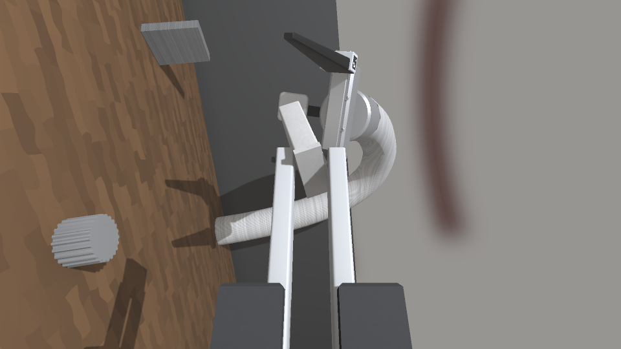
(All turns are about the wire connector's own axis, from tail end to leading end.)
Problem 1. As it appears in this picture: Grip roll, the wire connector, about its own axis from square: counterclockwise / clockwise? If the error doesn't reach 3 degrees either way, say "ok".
Counterclockwise

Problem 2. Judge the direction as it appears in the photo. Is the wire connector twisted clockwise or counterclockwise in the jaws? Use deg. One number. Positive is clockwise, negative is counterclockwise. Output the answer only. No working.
-9
